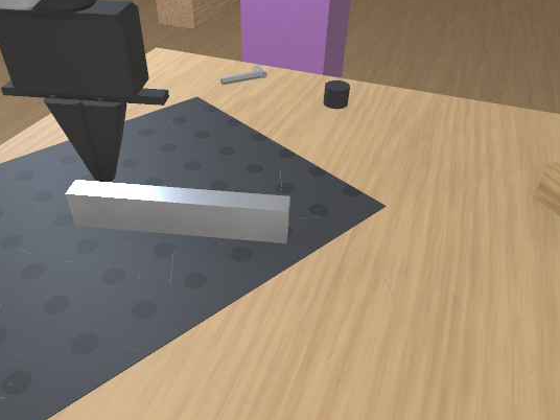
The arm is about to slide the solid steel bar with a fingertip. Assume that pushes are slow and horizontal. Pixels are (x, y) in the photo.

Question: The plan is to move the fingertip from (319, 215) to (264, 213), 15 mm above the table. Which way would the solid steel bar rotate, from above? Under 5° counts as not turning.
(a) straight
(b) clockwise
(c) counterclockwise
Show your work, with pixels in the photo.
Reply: In the photo, it goes mostly left.
The center of mass is at (180, 211).
The push's line passes through the center of mass.
Pushing left, through the center of mass, slides it with almost no turn.
Answer: a
